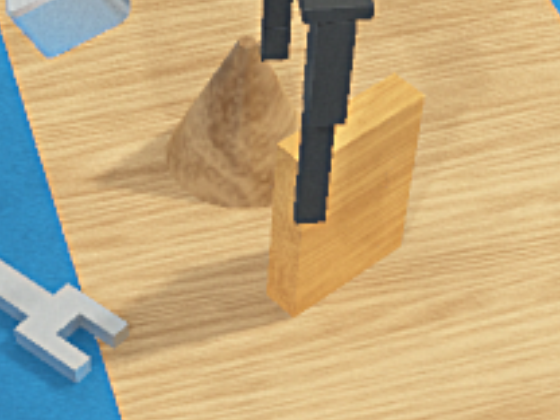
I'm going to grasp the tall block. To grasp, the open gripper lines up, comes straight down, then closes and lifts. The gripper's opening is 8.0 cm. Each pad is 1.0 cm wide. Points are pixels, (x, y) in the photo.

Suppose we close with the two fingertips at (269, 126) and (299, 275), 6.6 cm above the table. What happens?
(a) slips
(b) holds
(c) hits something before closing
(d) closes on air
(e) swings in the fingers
a
